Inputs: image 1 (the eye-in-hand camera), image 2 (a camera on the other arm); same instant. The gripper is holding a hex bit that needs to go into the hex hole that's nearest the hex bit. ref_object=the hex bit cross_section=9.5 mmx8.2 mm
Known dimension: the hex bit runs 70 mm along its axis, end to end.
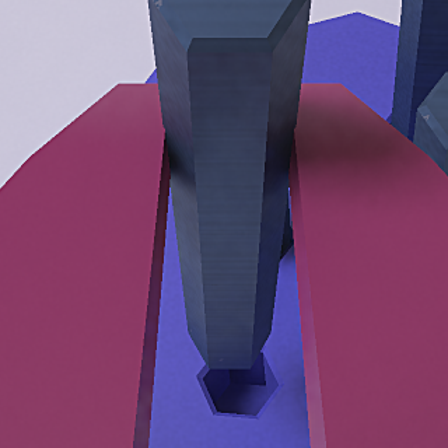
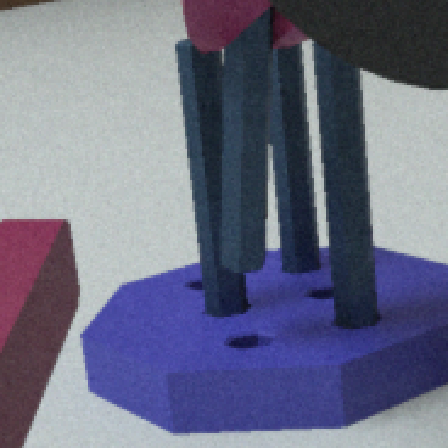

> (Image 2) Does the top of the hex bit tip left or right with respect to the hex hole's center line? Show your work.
Bottom at (243, 265)
30 mm back along its center line: (246, 120)
If it were straight, that would be at (227, 115)
The difference has a component of 18.3 px right
At about 5.31 px/mm, that's 18.3 / 5.31 = 3.4 mm
Its top leans asin(3.4 / 30) = 7° that way, so its bottom points left
Final answer: Right
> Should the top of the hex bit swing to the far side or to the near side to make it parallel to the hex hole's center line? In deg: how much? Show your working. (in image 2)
If it were straight, the hex bit would be seen about 73° from end-on
It's seen about 65° from end-on
Its top leans 73 - 65 = 8° to the near side, so its bottom points to the far side
Final answer: Far side, 8°
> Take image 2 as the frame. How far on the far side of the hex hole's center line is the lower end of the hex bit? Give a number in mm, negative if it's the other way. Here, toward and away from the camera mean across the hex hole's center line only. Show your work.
Image 2: bottom at (243, 265), hex hole at (249, 339)
Image 1: bottom at (229, 334), hex hole at (240, 379)
Let g be the gap along the axis, d the offset away from image 2's camera, and s the offset to the right in image 2
s ≈ 0.2 mm
In image 2 it looks 14.8 mm out along the axis: 0.94 g + 0.34 d = 14.8
In image 1 it looks 5.2 mm out along the axis: 0.4 g + 0.83 d - 0.39 s = 5.2
Solving: g = 16.3 mm, d = -1.5 mm
Final answer: -1.5
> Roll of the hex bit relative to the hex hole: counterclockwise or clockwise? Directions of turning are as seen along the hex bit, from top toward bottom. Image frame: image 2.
Counterclockwise
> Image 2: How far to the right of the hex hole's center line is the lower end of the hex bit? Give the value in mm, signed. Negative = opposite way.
0.2
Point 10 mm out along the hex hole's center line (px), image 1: (235, 345)
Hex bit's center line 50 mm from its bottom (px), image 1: (229, 140)
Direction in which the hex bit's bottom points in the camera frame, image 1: [0.00, 0.47, 0.88]
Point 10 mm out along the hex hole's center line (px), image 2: (245, 292)
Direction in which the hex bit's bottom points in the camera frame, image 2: [-0.07, 0.91, 0.40]
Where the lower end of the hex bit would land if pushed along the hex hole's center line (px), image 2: (251, 342)
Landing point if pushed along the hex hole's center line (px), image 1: (238, 391)
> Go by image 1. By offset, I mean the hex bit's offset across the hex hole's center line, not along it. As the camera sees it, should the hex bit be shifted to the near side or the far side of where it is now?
the far side
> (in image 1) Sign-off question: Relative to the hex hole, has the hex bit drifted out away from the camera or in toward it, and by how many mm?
In toward the camera, 1.5 mm
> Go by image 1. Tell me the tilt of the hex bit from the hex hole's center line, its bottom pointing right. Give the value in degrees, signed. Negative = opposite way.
-2
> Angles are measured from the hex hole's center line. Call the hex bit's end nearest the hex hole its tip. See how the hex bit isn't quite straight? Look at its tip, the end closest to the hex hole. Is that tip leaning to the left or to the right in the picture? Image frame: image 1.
Left
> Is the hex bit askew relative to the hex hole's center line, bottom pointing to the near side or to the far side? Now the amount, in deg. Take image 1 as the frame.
Far side, 10°
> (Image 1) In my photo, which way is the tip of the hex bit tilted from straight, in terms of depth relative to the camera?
Away from the camera
